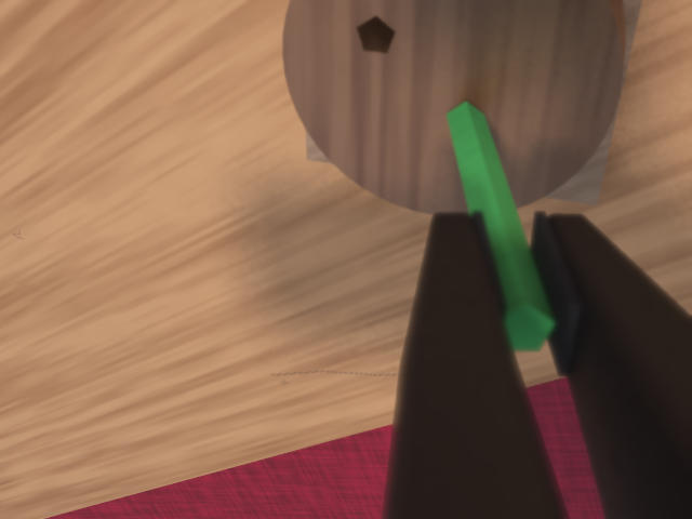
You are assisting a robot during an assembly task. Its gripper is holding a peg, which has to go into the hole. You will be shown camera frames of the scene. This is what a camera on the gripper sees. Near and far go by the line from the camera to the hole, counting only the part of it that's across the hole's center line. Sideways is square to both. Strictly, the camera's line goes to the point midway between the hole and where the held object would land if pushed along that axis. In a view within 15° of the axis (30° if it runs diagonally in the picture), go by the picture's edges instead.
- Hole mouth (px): (375, 36)
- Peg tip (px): (464, 120)
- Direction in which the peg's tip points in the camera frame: [0.02, -0.51, 0.86]
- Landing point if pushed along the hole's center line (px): (467, 112)
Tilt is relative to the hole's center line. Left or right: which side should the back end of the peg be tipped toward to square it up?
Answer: Left
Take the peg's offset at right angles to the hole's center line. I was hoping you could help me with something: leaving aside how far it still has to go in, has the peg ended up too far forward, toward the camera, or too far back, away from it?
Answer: back
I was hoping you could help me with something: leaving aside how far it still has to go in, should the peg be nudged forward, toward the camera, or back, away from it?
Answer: forward
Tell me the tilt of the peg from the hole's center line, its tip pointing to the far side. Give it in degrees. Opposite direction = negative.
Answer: 13
